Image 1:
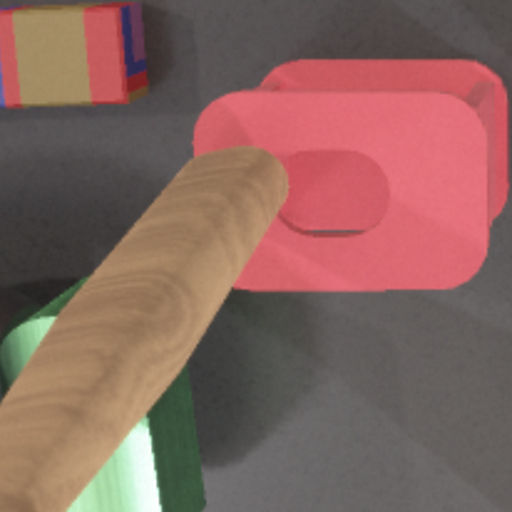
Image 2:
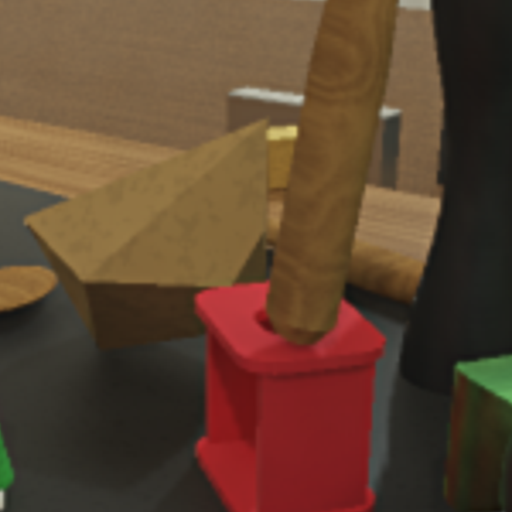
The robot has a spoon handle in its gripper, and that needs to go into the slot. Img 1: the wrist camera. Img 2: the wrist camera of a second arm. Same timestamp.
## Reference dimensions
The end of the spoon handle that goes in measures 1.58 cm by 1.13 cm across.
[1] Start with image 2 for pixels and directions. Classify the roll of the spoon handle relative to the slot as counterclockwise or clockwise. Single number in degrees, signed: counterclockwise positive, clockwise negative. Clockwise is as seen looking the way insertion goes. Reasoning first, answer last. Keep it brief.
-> Across its leading end, its midline runs from [281, 336] to [310, 335]
Matched to the slot, that would run from [279, 335] to [312, 336]
So it's rolled about 12° counterclockwise
Answer: 12
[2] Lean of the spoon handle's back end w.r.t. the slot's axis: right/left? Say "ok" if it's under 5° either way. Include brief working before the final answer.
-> Leading end at [296, 335]
50 mm back along its center line: [348, 68]
If it were straight, that would be at [304, 67]
The difference has a component of 44.4 px right
At about 5.77 px/mm, that's 44.4 / 5.77 = 7.7 mm
Its back end leans asin(7.7 / 50) = 9° that way, so its leading end points left
Answer: right
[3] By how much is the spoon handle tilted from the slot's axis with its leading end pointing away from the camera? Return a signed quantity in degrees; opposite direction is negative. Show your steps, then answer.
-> If it were straight, the spoon handle would be seen about 68° from end-on
It's seen about 72° from end-on
Its back end leans 72 - 68 = 4° away from the camera, so its leading end points towards the camera
Answer: -4
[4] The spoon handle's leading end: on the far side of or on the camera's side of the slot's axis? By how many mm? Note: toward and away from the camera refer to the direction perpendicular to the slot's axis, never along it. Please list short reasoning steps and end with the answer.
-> Image 2: leading end at [296, 335], slot at [289, 320]
Image 1: leading end at [241, 175], slot at [329, 193]
Let g be the gap along the axis, d the offset away from image 2's camera, and s the offset to the right in image 2
s ≈ 1.3 mm
In image 2 it looks -2.9 mm out along the axis: 0.93 g + 0.36 d = -2.9
In image 1 it looks -11.1 mm across the axis (right is positive): 0.92 d + 0.4 s = -11.1
Solving: g = 1.8 mm, d = -12.6 mm
Answer: camera's side, 12.6 mm
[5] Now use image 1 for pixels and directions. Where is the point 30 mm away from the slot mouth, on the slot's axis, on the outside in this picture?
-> [278, 247]
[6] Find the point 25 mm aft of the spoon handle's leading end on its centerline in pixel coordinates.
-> [188, 247]
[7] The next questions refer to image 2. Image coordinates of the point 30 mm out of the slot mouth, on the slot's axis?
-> [294, 173]
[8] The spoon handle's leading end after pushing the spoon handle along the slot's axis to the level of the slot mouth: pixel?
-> [295, 344]
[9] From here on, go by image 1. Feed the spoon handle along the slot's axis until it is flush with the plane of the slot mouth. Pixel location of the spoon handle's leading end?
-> [244, 172]
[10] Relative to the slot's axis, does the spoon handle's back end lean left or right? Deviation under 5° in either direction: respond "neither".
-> neither
